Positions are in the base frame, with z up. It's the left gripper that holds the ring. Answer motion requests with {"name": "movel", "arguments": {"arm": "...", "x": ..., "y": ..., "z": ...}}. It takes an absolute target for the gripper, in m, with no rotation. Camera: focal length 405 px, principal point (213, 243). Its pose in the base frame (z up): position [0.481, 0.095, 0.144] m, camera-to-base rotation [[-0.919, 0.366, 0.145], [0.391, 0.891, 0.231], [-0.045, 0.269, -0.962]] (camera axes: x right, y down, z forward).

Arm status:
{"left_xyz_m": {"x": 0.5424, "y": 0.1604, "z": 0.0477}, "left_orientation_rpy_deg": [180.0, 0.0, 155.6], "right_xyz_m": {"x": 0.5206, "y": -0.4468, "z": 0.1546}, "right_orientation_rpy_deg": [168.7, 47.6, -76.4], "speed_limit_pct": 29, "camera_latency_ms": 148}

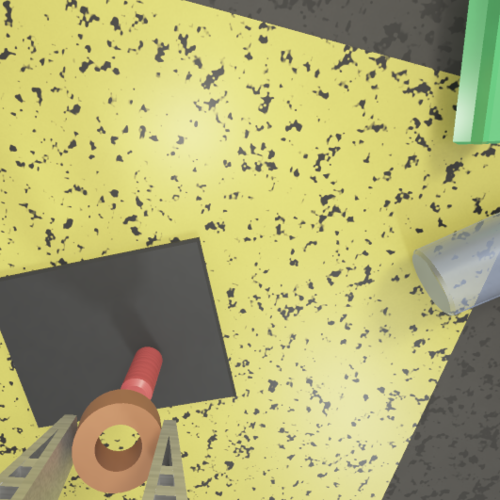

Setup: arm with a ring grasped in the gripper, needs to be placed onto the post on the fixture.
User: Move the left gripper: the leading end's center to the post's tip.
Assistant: {"name": "movel", "arguments": {"arm": "left", "x": 0.5414, "y": 0.1603, "z": 0.0321}}
